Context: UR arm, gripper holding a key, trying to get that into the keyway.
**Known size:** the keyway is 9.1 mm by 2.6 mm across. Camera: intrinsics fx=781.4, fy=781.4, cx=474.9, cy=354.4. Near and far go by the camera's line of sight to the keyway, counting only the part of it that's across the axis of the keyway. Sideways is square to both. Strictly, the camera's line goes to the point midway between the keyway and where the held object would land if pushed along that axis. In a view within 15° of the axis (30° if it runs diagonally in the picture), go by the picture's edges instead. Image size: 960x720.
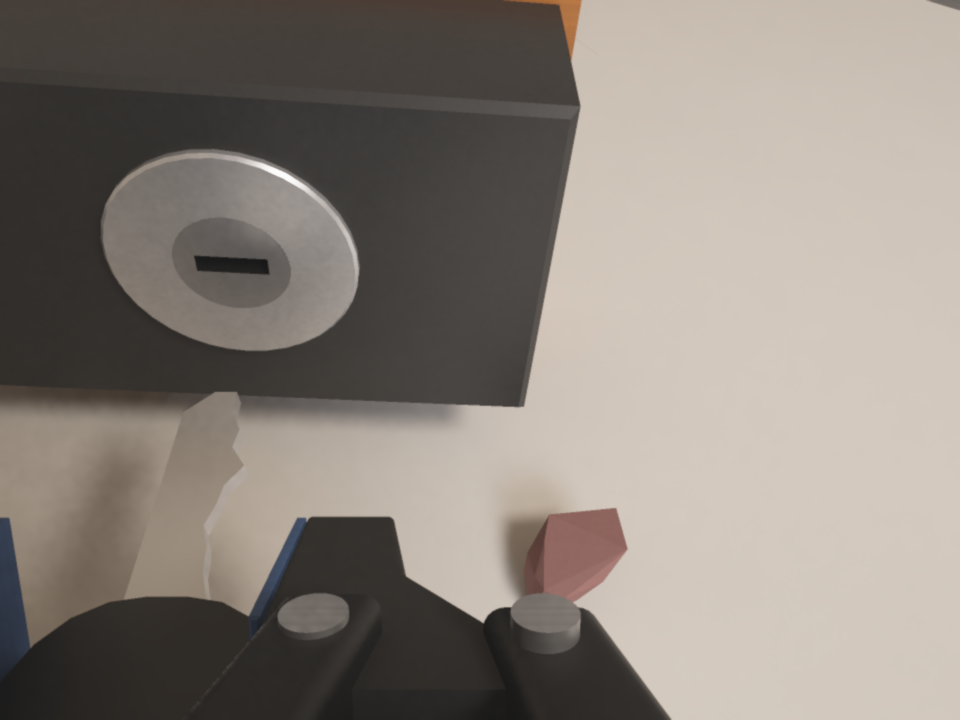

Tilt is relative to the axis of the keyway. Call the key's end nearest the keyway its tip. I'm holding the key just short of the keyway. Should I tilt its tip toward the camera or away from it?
Away from the camera.

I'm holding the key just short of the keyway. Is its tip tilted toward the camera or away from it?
Toward the camera.

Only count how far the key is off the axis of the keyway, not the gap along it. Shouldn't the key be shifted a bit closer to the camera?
Yes

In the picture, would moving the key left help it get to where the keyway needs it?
Yes

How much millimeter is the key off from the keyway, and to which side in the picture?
4.0 mm to the right

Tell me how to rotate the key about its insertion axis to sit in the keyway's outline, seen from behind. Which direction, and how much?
Clockwise, 4 degrees
